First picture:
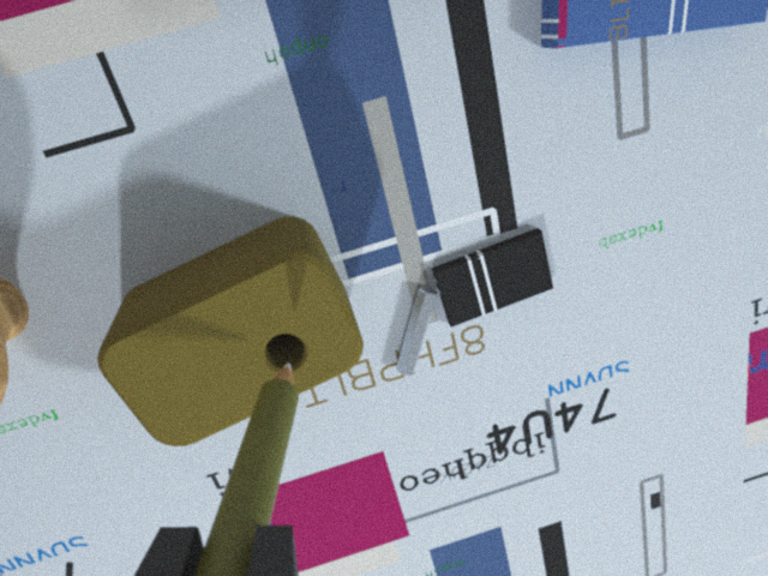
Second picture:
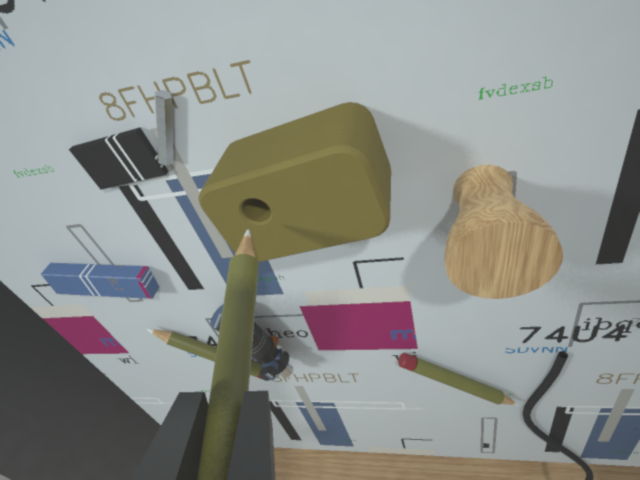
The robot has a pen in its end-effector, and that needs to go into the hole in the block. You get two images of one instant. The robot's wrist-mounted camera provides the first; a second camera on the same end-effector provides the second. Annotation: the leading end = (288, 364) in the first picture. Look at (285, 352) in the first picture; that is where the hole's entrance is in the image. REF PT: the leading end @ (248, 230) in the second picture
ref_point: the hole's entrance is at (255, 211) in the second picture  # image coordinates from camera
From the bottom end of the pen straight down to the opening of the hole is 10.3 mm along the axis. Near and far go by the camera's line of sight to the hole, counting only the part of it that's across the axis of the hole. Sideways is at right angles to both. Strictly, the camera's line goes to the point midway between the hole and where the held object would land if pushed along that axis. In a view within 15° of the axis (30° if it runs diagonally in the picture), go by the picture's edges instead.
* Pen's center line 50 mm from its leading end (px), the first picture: (256, 472)
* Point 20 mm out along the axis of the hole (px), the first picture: (288, 386)
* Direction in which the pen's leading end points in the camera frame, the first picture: [0.02, -0.38, 0.92]
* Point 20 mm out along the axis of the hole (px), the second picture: (242, 244)
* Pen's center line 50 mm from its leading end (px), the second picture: (235, 338)
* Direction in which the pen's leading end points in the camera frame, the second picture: [-0.05, -0.71, 0.71]
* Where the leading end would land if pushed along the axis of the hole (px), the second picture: (254, 214)
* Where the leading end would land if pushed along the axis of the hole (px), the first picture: (286, 347)
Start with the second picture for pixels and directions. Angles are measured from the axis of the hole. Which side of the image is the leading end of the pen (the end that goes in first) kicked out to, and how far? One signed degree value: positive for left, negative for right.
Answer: 11°
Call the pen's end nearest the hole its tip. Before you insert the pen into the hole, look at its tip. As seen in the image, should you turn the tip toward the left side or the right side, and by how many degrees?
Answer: The right side, 11 degrees
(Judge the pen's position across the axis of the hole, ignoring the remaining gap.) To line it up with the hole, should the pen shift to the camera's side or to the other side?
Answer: the camera's side
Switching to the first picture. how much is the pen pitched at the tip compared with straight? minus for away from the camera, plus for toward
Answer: -3°
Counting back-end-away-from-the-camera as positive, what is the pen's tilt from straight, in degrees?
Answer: -3 degrees
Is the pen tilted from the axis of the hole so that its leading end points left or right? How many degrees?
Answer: Right, 11°
